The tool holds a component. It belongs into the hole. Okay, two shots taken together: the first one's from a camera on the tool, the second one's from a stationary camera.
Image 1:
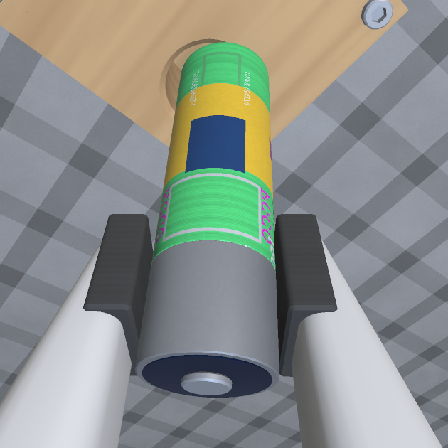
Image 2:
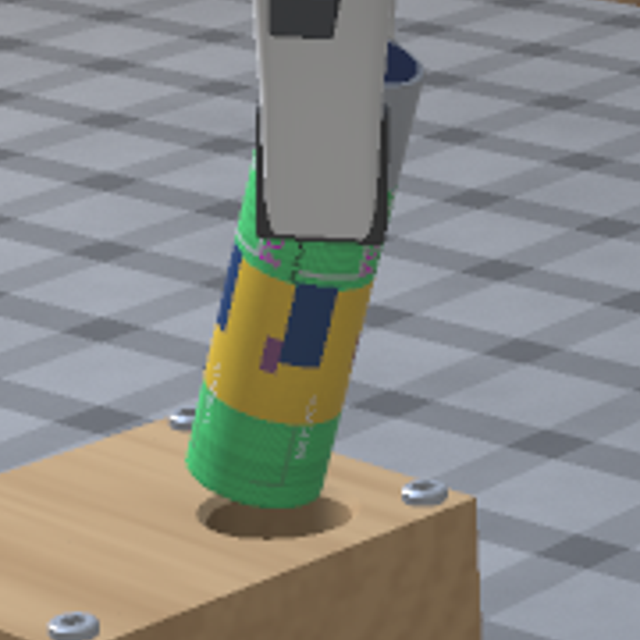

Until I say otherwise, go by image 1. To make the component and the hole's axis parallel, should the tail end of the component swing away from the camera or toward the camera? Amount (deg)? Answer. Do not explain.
15 degrees toward

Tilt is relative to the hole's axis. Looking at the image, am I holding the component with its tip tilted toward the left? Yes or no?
No

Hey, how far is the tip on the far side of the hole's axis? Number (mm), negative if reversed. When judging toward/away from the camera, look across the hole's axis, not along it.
-3.0

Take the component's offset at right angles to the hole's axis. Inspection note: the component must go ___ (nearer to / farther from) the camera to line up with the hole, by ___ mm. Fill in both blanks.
Farther from, 3.0 mm

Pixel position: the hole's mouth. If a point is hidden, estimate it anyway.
[208, 89]

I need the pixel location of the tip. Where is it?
[224, 80]

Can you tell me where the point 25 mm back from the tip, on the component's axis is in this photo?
[220, 156]

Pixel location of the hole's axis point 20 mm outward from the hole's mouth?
[213, 124]

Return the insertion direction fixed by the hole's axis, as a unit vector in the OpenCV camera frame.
[-0.07, -0.59, 0.80]

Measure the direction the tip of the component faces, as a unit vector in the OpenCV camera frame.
[0.05, -0.79, 0.61]

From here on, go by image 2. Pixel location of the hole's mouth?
[278, 509]

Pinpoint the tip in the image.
[253, 474]

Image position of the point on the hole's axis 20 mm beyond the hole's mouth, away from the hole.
[270, 384]

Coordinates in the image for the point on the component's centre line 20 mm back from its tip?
[281, 359]

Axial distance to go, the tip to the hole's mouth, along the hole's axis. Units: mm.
4.4 mm

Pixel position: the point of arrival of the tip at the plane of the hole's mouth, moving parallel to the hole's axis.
[255, 501]

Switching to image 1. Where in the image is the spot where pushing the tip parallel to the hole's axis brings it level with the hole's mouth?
[223, 74]

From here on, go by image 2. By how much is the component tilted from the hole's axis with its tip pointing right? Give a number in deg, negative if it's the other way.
-15

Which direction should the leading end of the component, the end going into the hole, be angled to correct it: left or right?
right
